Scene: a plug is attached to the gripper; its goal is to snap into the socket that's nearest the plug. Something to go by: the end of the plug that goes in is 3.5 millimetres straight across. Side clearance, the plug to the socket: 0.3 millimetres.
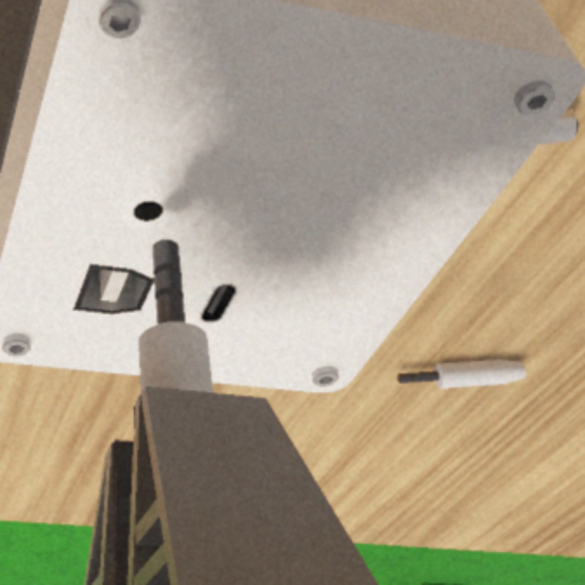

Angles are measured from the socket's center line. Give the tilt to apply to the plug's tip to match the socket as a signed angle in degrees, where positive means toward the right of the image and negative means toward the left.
-2°

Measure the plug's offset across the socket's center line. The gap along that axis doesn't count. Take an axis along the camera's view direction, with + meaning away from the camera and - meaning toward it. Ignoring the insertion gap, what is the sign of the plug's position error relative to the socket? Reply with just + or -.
+

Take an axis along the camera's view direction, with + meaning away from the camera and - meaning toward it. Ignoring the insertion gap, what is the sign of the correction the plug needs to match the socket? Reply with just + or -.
-

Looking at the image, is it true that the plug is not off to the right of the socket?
No

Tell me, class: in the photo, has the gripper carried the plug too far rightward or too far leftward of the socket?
It has carried it too far rightward.

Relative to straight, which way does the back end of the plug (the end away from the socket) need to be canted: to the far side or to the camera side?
Camera side
